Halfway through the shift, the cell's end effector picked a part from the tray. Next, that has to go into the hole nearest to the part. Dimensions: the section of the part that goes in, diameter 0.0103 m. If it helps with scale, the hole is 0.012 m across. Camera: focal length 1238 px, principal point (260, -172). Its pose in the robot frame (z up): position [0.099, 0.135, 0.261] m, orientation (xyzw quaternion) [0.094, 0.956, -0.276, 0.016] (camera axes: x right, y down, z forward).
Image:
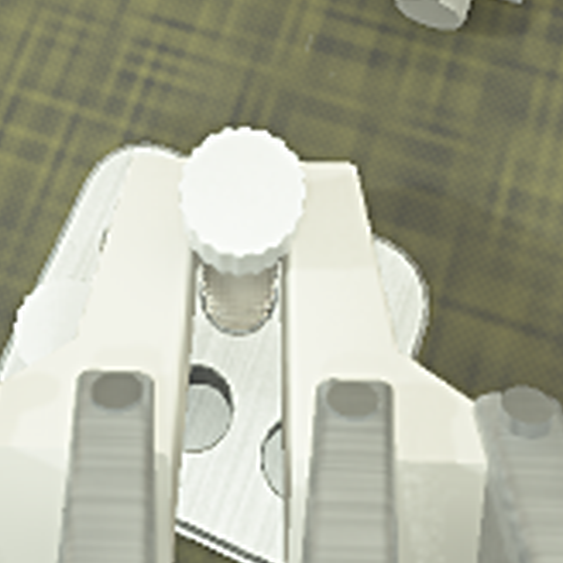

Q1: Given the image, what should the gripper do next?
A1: Move the part 3.5 mm up in the image. Then slide it straight in.

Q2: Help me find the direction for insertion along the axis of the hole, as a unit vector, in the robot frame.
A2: [0.10, -0.06, -0.99]

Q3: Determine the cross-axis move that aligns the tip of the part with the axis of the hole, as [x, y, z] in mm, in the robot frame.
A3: [-0.8, -3.4, 0.1]

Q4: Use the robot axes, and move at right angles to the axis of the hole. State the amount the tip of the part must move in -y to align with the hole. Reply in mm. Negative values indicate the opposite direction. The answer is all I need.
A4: 3.4

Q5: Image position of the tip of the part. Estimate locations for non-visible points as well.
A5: (238, 294)

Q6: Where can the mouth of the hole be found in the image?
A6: (238, 294)

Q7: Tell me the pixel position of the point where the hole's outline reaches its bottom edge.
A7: (238, 333)

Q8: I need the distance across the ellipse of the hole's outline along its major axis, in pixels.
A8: 77 px

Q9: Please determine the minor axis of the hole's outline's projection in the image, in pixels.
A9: 72 px

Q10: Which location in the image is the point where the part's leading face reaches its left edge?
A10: (207, 293)

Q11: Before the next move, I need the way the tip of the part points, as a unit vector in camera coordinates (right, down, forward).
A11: [-0.02, 0.49, 0.87]

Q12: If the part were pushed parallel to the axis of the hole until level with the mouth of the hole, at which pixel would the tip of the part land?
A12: (237, 316)

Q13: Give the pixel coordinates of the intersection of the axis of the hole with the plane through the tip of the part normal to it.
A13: (239, 268)
